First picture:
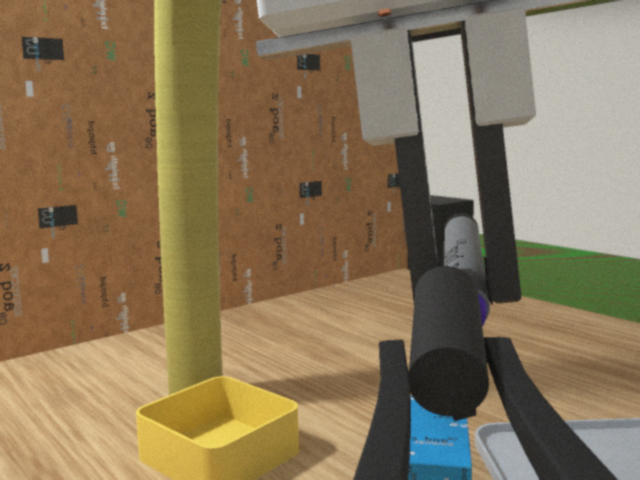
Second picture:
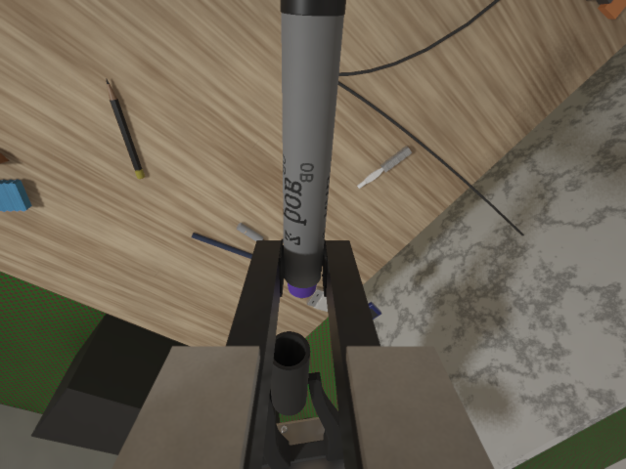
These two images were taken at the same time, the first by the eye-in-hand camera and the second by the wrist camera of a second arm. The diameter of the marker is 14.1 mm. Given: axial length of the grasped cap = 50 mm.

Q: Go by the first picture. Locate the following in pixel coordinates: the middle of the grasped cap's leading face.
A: (446, 294)
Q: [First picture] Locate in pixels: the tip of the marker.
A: (467, 323)
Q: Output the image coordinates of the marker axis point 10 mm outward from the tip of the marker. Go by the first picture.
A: (468, 335)
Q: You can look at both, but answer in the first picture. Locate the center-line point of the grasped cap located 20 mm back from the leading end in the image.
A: (446, 324)
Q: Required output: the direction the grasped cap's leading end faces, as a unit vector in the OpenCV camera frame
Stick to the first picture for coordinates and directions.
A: [0.17, -0.35, 0.92]
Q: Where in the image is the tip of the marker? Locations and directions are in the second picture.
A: (301, 294)
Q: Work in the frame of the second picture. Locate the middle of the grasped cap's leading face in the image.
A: (288, 349)
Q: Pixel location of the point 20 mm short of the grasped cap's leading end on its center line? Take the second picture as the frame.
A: (288, 371)
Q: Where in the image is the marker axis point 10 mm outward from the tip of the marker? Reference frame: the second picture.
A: (301, 308)
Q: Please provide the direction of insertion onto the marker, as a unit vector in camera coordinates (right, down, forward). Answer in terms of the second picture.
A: [0.03, -0.79, -0.61]
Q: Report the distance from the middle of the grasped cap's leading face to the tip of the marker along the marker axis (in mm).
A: 16.7
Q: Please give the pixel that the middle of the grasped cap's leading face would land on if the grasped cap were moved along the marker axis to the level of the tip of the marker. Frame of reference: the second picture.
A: (288, 327)
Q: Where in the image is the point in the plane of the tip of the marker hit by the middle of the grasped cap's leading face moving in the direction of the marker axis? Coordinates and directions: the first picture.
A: (446, 275)
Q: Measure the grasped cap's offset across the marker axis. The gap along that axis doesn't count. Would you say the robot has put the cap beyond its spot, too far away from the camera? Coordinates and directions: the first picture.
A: No
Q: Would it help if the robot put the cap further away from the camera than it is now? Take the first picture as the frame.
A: Yes
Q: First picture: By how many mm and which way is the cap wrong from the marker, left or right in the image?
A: 6.6 mm left
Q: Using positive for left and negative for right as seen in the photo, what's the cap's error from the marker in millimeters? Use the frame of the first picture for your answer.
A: +6.6 mm
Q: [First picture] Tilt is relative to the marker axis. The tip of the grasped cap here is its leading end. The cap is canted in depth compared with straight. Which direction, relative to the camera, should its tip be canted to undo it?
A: Away from the camera
